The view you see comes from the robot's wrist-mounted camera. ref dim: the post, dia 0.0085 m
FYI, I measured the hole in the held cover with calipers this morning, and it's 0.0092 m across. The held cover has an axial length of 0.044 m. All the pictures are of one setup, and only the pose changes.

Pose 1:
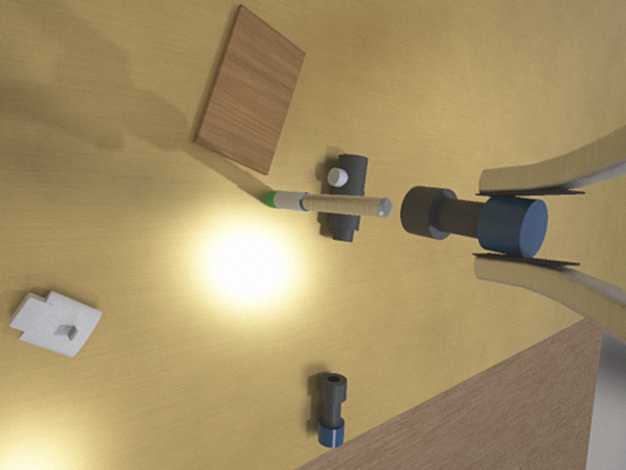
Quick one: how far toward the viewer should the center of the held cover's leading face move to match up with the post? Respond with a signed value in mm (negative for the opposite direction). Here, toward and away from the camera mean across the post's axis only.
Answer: 1.8
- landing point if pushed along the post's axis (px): (390, 208)

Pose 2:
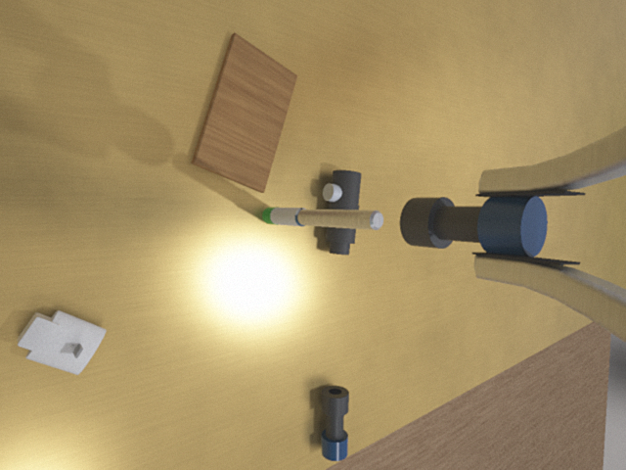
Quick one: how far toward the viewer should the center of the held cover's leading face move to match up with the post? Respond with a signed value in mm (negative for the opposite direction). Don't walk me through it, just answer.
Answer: 0.0
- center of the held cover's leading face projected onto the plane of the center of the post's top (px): (378, 220)

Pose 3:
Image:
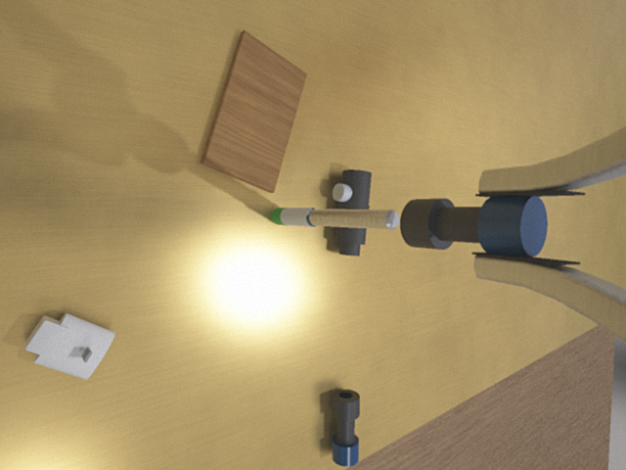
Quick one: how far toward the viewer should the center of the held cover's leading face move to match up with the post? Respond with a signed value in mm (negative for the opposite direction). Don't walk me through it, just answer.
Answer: -1.8
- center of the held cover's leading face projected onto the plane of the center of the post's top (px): (391, 222)
